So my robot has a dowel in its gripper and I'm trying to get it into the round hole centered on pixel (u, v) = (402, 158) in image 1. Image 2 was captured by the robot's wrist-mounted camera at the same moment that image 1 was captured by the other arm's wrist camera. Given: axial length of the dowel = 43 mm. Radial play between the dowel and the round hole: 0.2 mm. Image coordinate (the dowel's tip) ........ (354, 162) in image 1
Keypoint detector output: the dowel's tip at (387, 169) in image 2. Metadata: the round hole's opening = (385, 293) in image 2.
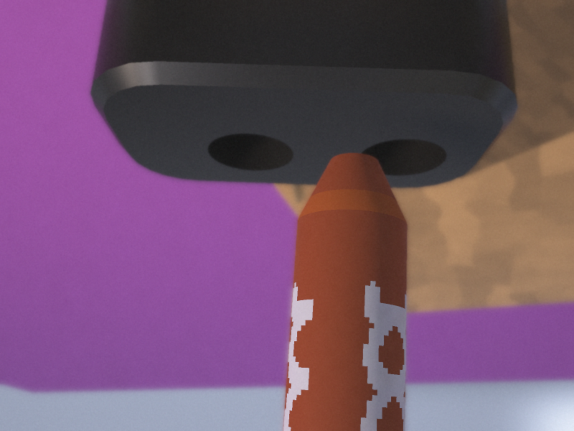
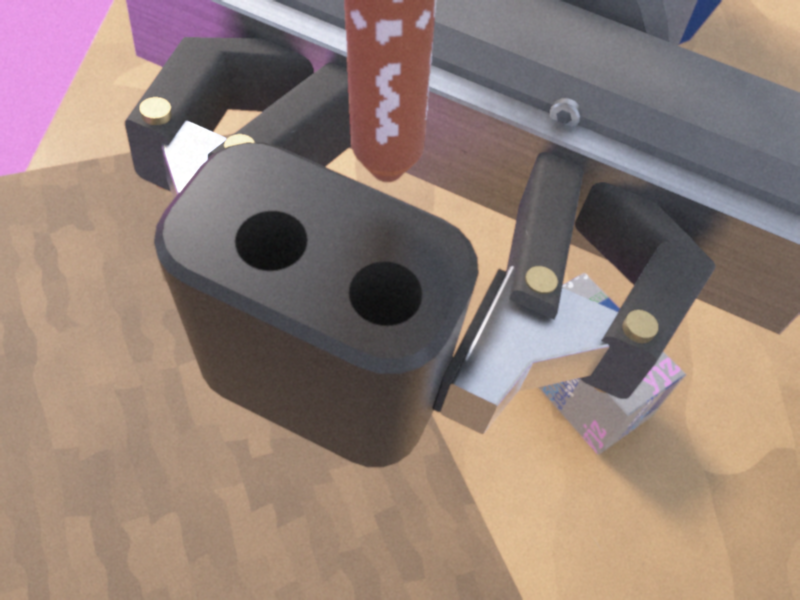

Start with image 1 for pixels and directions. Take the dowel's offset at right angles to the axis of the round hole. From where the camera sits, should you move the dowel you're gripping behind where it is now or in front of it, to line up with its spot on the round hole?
Behind

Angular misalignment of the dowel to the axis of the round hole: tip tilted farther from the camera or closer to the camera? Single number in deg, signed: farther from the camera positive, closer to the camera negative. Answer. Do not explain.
-2

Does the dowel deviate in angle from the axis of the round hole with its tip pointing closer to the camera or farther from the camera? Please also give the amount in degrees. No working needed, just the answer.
Closer, 2 deg

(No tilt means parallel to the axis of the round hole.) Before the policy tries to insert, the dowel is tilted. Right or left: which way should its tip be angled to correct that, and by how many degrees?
Left, 2 degrees

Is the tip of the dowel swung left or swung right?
It's swung right.

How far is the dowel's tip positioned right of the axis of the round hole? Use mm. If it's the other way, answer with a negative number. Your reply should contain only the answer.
-3.9
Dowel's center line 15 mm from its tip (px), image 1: (345, 373)
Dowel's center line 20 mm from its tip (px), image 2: (389, 34)
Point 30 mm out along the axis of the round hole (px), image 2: (407, 104)
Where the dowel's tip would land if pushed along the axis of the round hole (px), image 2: (384, 199)
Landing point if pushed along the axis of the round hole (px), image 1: (354, 94)
